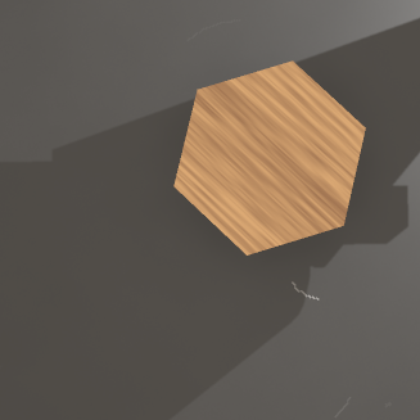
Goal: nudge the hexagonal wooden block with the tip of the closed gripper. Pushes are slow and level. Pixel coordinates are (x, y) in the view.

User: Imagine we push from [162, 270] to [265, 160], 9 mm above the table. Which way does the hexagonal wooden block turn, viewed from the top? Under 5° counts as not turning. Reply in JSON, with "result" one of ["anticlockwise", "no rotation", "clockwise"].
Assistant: {"result": "no rotation"}
